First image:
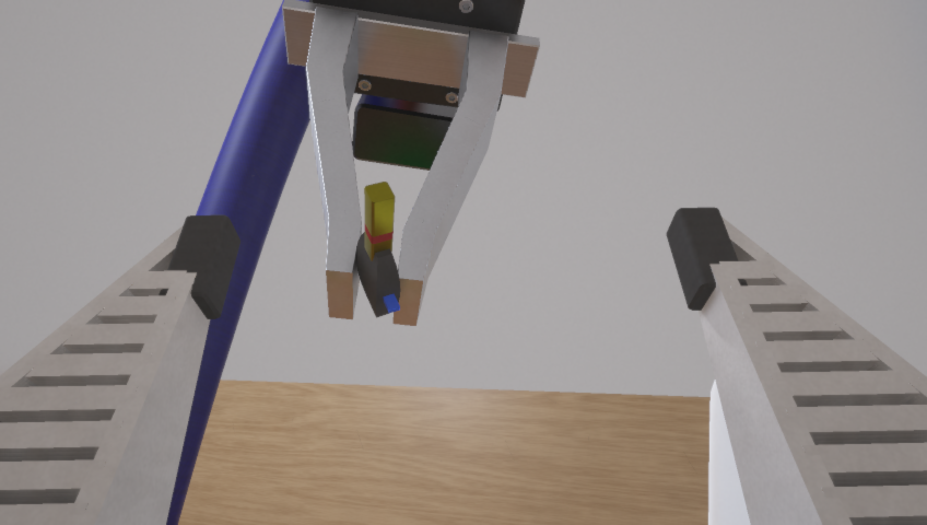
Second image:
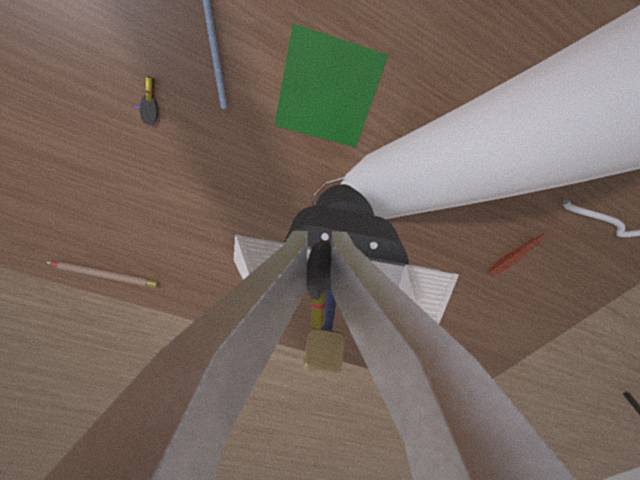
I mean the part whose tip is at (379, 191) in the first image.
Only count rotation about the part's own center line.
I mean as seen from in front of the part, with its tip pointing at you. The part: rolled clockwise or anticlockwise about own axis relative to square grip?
Anticlockwise
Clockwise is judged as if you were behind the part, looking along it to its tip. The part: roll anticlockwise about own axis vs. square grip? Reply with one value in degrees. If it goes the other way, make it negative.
-28
